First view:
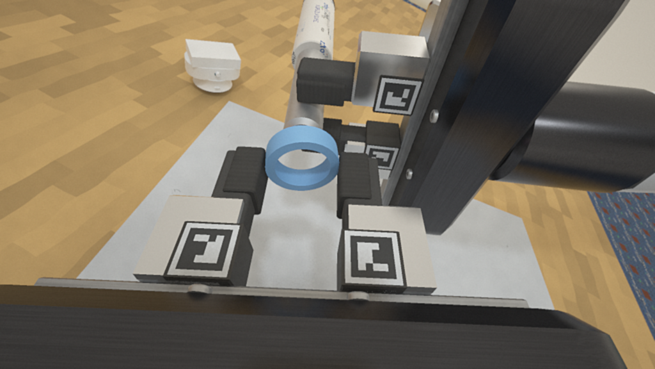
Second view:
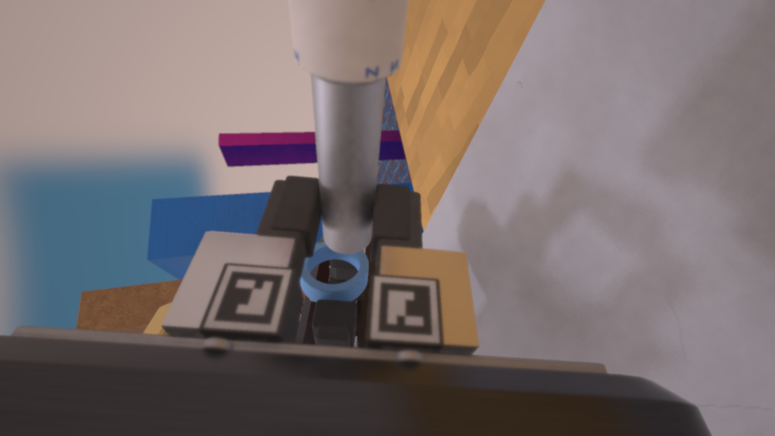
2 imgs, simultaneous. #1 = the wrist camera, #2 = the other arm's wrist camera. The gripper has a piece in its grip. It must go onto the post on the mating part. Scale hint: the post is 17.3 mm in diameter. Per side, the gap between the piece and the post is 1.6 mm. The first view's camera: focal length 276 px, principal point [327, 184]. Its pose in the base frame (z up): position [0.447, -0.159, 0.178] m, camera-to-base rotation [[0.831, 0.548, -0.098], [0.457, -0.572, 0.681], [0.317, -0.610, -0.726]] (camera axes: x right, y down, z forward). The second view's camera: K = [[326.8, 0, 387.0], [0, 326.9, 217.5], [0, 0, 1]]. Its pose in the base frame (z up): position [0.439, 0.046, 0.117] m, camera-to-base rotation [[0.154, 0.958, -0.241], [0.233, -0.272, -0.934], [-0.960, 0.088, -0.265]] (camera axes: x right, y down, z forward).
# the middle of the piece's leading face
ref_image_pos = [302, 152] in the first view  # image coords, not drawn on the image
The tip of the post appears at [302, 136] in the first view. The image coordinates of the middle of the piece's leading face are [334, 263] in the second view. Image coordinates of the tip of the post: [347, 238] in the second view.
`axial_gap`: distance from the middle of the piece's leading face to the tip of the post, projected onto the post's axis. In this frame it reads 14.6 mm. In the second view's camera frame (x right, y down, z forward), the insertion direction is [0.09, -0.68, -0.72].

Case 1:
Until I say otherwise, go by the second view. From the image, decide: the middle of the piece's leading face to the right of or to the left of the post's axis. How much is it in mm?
Left, 5 mm
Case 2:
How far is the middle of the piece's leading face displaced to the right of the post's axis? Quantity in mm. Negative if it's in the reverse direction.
-5
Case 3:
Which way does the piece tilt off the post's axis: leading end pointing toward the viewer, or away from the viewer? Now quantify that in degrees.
Away, 7 degrees
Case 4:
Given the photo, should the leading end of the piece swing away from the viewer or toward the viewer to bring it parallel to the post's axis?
Toward
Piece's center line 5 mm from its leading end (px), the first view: [302, 161]
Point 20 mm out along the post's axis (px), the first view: [297, 171]
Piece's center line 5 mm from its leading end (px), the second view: [334, 271]
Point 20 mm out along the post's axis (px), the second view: [347, 269]
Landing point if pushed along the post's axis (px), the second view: [333, 240]
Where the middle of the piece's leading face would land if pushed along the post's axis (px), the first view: [305, 127]
